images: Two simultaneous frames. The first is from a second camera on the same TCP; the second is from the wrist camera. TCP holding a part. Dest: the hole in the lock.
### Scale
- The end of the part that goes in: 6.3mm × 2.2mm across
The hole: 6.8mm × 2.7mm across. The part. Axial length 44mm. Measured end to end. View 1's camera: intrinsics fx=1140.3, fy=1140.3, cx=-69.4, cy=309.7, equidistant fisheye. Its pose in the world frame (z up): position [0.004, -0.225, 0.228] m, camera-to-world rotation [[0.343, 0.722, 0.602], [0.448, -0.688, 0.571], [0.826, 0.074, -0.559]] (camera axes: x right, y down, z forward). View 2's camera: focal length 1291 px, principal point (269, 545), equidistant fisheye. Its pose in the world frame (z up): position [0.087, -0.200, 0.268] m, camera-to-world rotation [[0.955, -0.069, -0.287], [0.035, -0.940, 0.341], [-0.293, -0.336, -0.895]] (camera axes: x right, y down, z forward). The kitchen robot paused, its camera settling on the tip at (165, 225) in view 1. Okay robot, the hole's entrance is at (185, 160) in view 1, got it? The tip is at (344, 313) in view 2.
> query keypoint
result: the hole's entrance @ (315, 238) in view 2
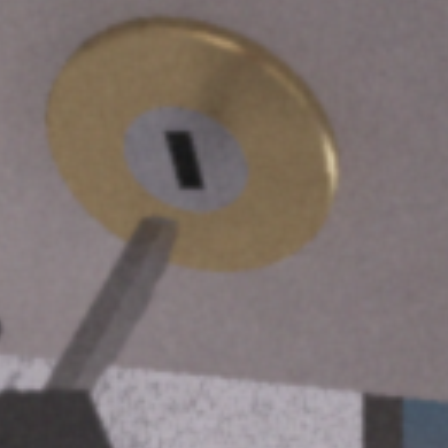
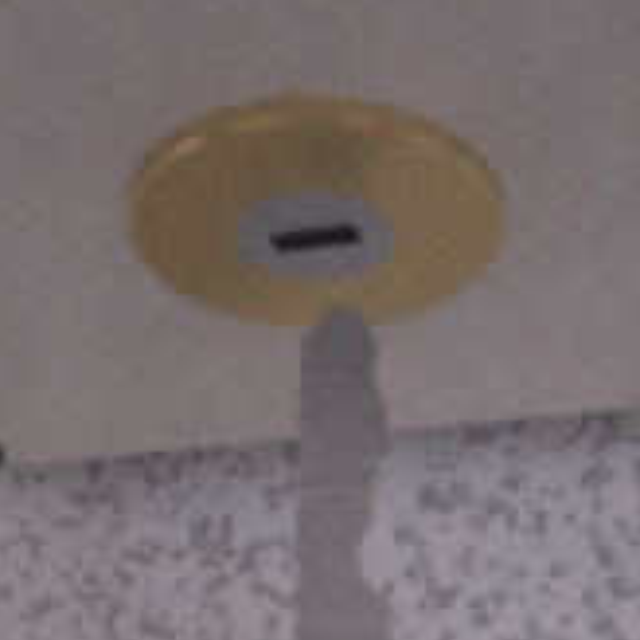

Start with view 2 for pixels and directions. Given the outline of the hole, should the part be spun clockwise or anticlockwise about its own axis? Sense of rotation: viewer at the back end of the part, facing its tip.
Anticlockwise
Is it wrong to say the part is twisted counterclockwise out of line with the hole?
Yes
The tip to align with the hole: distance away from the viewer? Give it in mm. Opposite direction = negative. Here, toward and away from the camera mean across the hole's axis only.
0.4
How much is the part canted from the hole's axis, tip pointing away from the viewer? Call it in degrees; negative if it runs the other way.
-2.3
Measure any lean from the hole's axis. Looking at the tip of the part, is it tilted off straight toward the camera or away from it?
Toward
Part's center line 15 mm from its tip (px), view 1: (101, 341)
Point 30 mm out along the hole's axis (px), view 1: (65, 396)
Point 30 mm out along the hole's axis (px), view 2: (306, 619)
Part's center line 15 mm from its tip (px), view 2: (344, 507)
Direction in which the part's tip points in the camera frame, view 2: [0.02, -0.95, 0.30]
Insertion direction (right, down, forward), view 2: [0.03, -0.94, 0.34]
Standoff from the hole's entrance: 6.8 mm
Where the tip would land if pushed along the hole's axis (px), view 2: (345, 235)
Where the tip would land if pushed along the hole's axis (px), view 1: (188, 179)
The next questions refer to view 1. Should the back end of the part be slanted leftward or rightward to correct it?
It should be slanted rightward.
